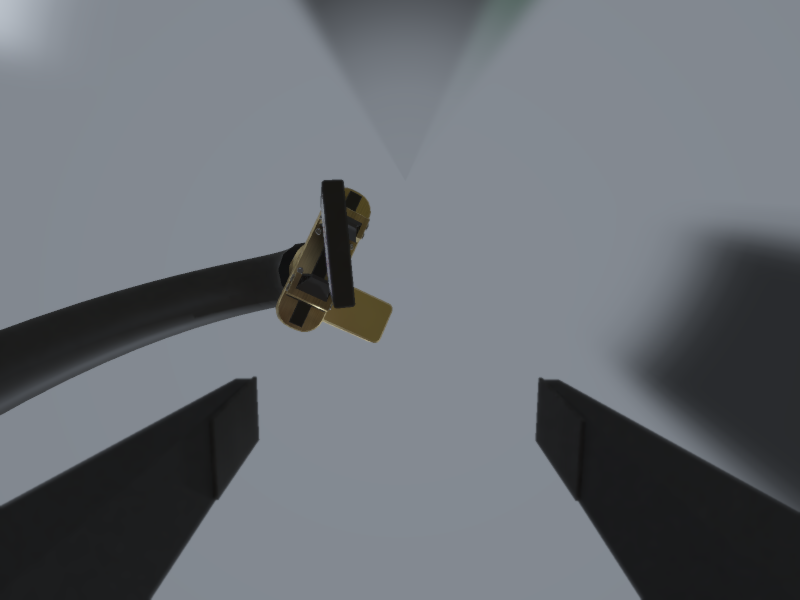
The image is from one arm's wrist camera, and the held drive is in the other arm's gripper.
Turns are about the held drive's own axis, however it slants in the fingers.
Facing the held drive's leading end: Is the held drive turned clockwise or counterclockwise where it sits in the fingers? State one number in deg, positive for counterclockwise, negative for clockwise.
30
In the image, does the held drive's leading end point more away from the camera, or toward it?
Toward
